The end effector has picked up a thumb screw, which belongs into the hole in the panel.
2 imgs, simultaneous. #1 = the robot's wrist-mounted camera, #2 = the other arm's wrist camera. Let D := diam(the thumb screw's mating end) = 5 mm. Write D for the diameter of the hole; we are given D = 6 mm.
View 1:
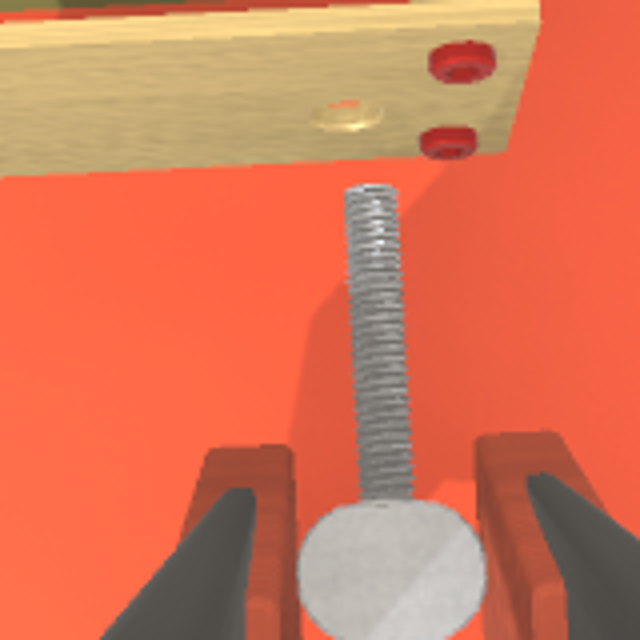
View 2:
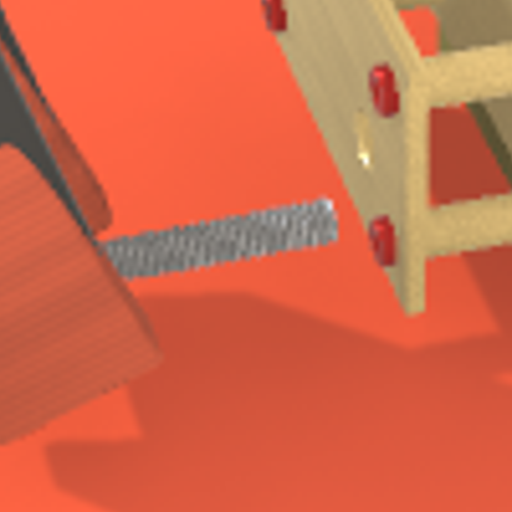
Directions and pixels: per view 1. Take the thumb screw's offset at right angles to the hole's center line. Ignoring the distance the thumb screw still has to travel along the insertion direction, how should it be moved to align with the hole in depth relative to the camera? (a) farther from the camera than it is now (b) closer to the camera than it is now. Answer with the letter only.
b
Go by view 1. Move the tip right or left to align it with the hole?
left
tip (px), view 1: (370, 191)
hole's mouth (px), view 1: (345, 116)
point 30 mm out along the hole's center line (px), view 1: (364, 483)
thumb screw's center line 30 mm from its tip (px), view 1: (389, 548)
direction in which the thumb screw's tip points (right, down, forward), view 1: [-0.04, -0.92, 0.39]
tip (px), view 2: (332, 220)
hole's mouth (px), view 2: (365, 140)
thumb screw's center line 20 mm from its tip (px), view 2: (142, 255)
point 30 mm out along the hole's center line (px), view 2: (76, 191)
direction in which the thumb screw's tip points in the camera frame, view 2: [0.96, -0.18, 0.20]
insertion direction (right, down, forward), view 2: [0.96, -0.18, 0.21]
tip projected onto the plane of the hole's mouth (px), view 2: (370, 213)
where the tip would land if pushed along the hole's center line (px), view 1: (367, 146)
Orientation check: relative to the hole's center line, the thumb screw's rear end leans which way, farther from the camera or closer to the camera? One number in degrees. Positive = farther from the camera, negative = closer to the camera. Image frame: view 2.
0
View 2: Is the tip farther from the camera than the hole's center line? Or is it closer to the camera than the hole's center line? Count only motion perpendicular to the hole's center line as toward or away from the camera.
farther
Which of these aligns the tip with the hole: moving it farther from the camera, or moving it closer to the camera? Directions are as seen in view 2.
closer
